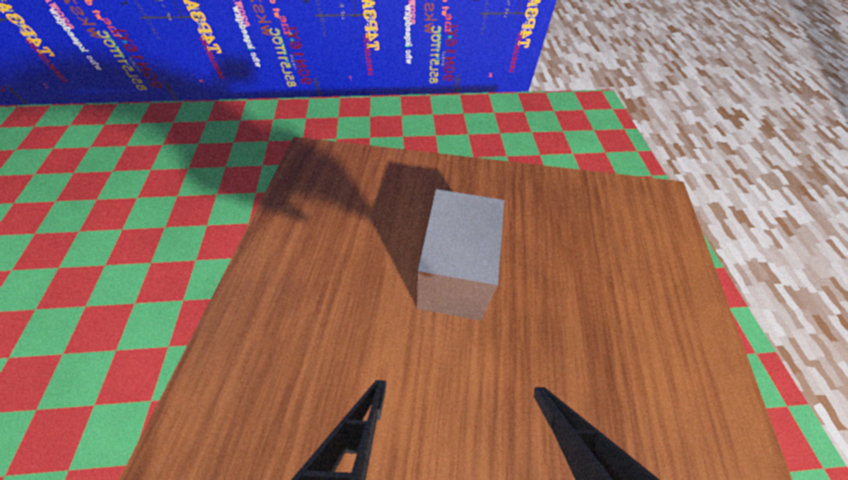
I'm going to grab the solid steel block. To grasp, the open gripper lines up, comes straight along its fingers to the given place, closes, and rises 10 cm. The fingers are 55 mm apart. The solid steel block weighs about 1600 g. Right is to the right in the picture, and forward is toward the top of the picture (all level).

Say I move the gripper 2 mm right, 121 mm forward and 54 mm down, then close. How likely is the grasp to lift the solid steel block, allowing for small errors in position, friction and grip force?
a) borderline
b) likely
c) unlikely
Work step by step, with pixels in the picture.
Open fingertips: [404, 214] and [483, 217]
Their height above the table: 59 mm
Way in: a finger hits the solid steel block at [486, 220].
Answer: c
